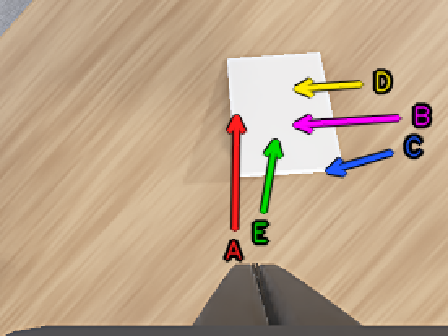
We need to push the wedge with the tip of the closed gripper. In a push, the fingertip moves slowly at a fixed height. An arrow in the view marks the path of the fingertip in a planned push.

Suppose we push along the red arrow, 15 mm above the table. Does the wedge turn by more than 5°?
Yes
